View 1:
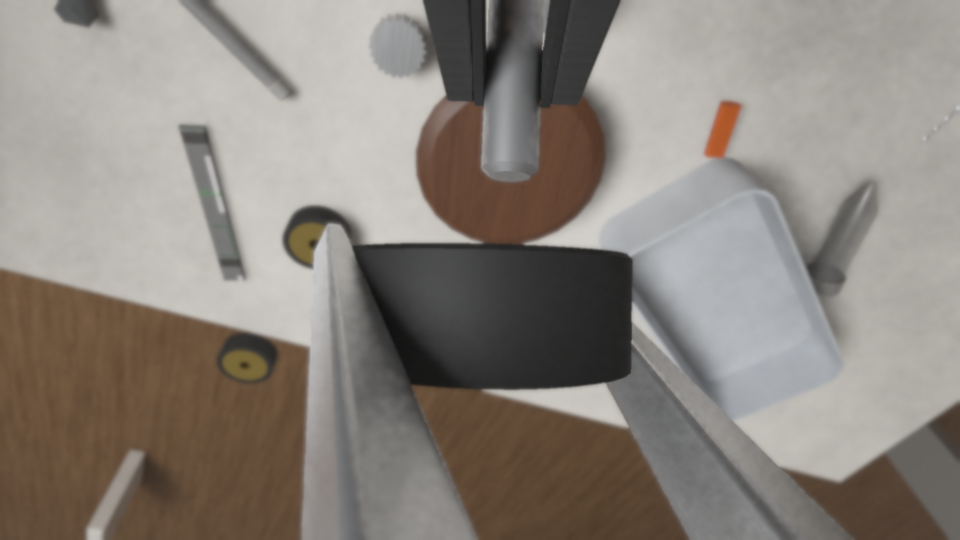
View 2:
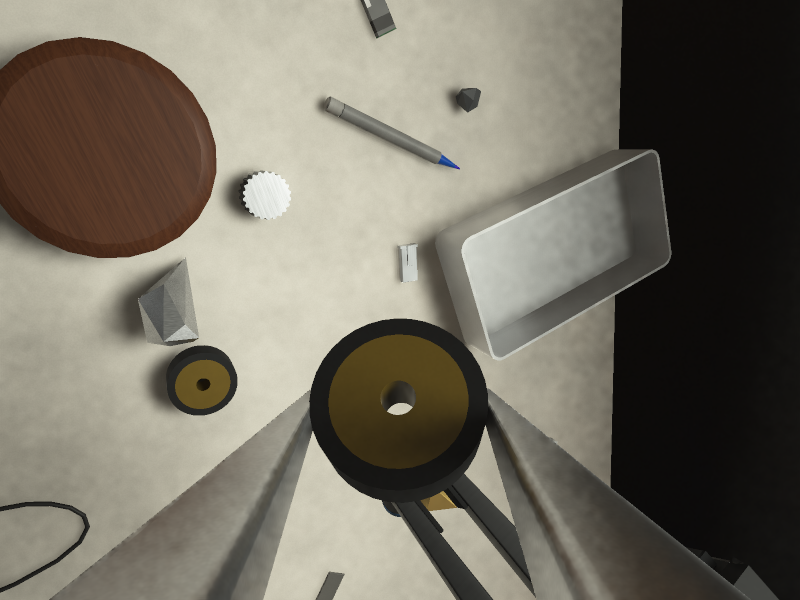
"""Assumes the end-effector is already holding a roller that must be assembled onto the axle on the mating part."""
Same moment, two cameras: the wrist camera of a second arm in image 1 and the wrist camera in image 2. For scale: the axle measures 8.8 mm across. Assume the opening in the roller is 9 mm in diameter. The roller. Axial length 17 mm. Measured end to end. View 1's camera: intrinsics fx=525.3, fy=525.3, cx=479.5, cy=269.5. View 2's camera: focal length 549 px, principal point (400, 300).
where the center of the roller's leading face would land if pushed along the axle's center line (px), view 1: (489, 181)
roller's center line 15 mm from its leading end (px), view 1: (484, 348)

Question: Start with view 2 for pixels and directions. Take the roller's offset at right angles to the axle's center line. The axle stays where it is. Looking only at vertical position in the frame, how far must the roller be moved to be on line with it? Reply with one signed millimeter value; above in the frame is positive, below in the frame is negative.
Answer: -4.6 mm
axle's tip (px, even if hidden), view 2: (400, 445)
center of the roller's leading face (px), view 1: (486, 253)
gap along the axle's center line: 11.6 mm
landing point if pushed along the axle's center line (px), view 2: (401, 429)

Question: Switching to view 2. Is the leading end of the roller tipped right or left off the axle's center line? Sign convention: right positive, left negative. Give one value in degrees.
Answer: 3

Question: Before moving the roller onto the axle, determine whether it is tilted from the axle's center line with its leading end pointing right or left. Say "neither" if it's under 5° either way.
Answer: neither

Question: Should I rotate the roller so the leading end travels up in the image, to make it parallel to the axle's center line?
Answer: yes
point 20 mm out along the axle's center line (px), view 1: (504, 307)
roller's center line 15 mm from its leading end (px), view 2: (398, 400)
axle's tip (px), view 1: (509, 176)
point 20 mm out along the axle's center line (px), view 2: (401, 426)
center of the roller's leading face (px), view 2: (401, 418)

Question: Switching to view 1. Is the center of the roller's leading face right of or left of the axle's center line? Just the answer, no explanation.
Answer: left

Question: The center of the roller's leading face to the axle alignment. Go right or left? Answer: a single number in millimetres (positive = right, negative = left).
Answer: 3.1

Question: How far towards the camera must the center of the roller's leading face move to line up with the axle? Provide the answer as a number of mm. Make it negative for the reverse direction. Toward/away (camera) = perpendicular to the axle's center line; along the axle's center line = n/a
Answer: 3.4

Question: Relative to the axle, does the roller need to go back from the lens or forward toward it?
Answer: Forward toward the lens, 3.4 mm.
